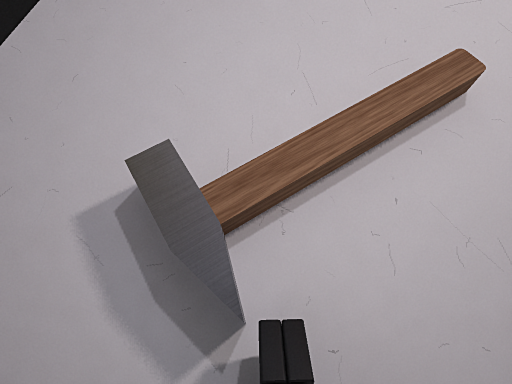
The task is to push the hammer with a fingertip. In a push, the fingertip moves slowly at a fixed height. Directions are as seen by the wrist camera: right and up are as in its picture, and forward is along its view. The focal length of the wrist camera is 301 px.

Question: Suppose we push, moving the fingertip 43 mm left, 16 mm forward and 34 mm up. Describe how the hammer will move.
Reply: It slides, and turns clockwise by about 30° (seen from above).

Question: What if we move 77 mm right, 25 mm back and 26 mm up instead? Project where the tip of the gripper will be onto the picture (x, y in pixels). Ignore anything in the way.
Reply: (499, 294)

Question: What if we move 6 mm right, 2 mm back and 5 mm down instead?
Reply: (294, 349)
